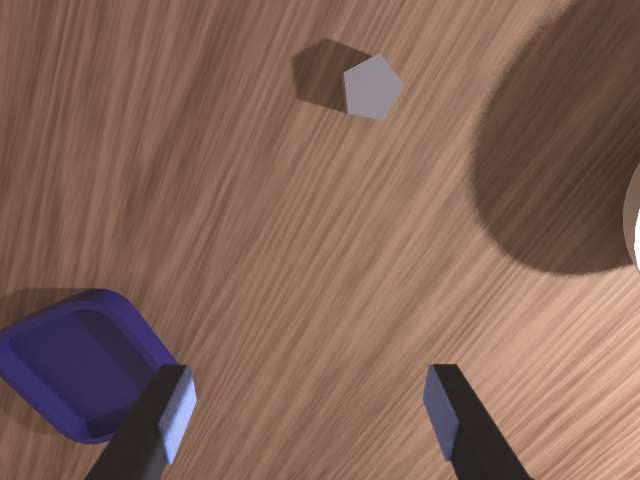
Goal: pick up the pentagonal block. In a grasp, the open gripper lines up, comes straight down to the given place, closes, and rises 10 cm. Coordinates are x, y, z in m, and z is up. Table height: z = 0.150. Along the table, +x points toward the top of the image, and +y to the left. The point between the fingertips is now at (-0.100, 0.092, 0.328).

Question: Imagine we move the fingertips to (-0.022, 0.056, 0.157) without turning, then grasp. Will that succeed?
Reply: Yes

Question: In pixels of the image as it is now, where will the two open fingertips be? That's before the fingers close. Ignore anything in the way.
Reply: (317, 92) and (411, 94)
